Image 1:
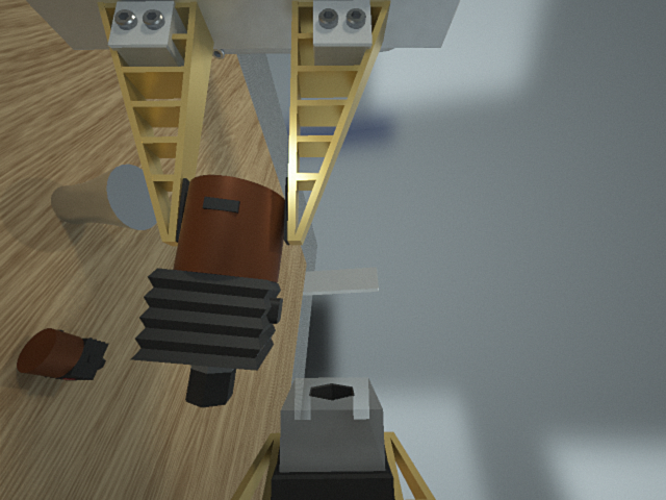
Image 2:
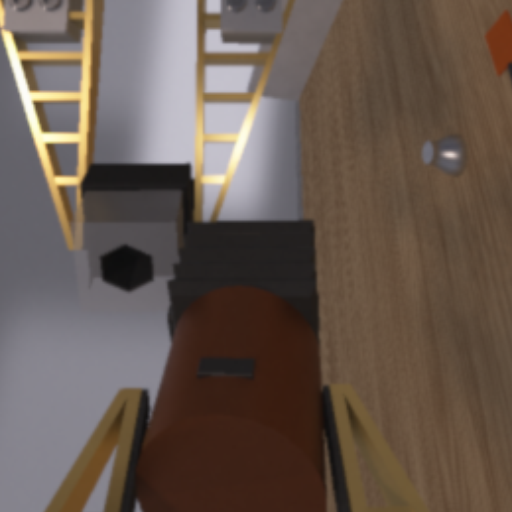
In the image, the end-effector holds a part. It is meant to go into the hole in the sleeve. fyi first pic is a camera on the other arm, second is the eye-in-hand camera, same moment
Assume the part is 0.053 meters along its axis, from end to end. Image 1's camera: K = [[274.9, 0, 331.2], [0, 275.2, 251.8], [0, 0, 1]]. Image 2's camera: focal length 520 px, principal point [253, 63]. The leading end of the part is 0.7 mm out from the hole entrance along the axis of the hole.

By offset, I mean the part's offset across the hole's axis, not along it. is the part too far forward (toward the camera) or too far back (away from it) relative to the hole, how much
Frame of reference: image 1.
too far forward, 1.2 mm
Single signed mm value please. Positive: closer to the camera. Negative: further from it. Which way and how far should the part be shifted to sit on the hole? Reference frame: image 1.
-1.2
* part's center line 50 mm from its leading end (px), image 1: [240, 207]
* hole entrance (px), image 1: [331, 391]
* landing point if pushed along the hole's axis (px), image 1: [209, 402]
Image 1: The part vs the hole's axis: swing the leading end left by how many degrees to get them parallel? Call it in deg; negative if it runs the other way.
-6
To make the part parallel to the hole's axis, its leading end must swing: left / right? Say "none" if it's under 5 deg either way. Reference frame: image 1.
right
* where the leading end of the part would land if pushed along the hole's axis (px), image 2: [259, 241]
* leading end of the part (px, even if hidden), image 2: [259, 243]
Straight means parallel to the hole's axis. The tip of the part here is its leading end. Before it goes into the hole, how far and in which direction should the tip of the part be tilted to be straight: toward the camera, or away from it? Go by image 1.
2° toward the camera
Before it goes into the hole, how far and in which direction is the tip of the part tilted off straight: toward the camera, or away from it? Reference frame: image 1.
2° away from the camera
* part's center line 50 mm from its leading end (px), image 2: [232, 479]
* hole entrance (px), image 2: [127, 268]
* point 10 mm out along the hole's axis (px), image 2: [117, 301]
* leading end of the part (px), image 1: [209, 399]
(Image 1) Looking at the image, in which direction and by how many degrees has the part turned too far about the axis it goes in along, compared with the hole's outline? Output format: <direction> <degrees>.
counterclockwise 5
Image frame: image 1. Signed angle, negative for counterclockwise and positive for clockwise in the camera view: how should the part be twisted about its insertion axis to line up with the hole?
5°
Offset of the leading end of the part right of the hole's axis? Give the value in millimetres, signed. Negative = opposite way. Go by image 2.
29.4
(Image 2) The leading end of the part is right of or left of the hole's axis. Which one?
right
